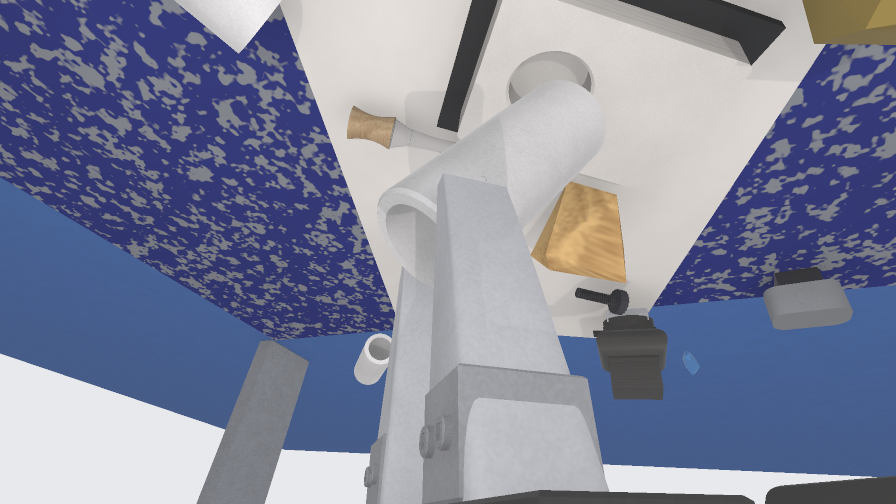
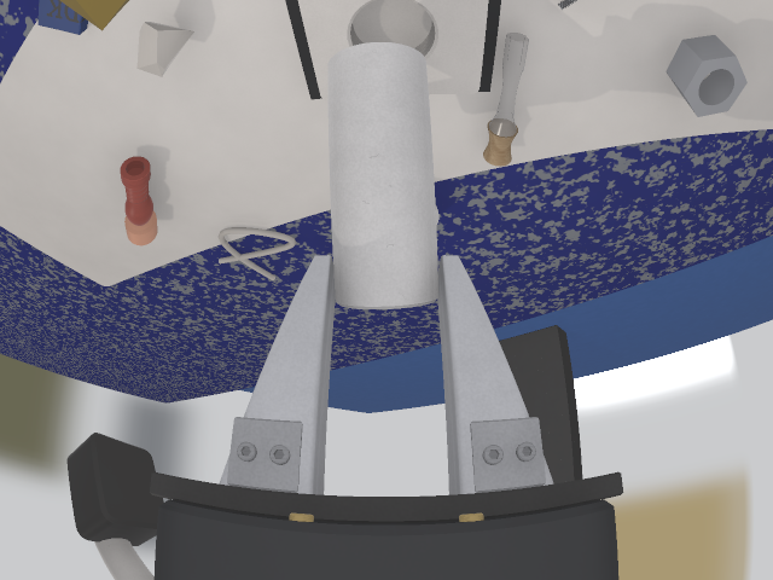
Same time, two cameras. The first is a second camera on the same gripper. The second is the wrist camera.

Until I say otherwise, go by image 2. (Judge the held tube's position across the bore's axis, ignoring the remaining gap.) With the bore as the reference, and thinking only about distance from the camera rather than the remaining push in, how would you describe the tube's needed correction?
Further from the camera
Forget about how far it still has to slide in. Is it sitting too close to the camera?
Yes
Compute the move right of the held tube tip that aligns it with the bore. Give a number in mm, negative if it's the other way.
5.7
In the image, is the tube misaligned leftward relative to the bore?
Yes
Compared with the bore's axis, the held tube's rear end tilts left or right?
Right
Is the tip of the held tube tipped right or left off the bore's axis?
Left
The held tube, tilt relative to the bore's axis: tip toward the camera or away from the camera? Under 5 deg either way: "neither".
Toward
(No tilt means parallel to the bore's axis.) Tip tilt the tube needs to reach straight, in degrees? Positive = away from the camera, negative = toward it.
+32.8°
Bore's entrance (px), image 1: (549, 92)
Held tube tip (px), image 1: (561, 125)
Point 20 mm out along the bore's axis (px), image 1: (550, 123)
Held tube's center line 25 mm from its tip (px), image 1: (526, 155)
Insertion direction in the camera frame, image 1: [0.12, -0.81, 0.57]
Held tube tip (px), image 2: (377, 65)
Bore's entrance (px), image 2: (392, 35)
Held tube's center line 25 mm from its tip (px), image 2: (380, 133)
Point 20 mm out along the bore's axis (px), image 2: (393, 59)
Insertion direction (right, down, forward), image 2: [0.00, -0.90, 0.44]
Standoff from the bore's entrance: 27.3 mm
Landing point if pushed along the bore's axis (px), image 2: (378, 32)
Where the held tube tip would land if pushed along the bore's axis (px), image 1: (559, 82)
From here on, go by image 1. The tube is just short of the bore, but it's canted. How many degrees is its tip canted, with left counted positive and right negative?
-28.9°
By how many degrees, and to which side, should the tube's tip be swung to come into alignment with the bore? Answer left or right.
28.9 degrees, left
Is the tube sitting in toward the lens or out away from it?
in
